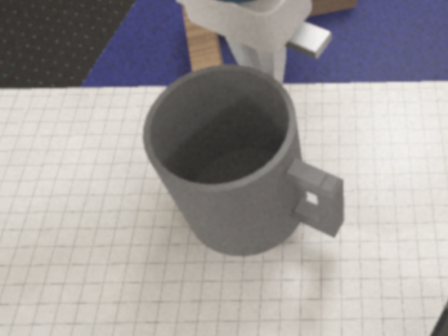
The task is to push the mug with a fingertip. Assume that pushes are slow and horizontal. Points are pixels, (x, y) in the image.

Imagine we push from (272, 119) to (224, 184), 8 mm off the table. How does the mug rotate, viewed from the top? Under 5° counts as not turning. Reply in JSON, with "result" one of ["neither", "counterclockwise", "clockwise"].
{"result": "counterclockwise"}
